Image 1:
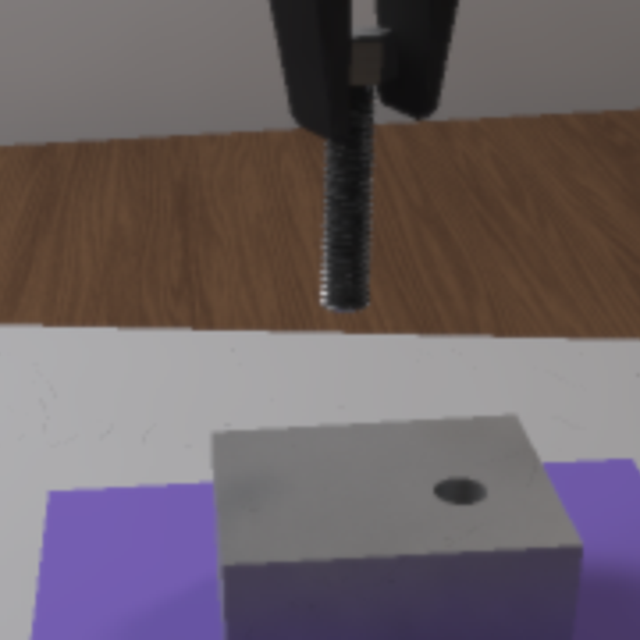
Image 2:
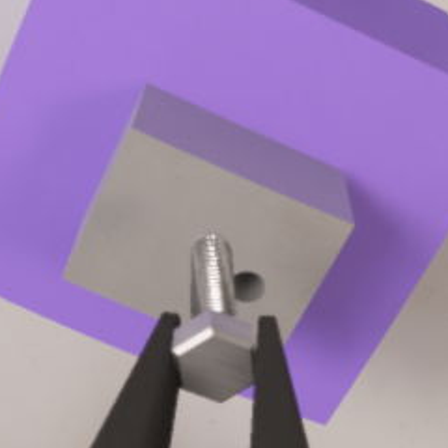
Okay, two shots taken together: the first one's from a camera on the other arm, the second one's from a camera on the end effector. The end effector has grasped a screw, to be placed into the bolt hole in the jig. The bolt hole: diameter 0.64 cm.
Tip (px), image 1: (345, 305)
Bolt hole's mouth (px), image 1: (460, 491)
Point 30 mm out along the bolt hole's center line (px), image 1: (474, 256)
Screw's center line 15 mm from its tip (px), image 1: (348, 184)
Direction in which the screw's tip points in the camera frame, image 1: [0.04, 0.90, 0.43]
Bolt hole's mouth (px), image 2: (246, 287)
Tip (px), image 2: (211, 250)
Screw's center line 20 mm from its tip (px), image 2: (213, 317)
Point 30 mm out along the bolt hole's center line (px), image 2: (246, 392)
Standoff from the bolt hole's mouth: 19.0 mm
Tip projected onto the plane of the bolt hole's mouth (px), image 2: (216, 194)
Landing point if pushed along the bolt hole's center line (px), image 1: (344, 441)
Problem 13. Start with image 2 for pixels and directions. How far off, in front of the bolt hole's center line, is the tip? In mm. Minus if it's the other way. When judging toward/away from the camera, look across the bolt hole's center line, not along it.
17.7
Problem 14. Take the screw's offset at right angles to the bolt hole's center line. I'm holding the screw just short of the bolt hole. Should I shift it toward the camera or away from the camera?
I should shift it away from the camera.
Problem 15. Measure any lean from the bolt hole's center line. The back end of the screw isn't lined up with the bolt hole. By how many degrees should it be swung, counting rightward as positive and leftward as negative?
-3.0°
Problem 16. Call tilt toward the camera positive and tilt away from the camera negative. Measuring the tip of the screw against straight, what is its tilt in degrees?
-3.7°
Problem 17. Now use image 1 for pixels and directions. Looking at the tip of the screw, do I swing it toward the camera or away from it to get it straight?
Away
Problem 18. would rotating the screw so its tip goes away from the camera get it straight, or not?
yes
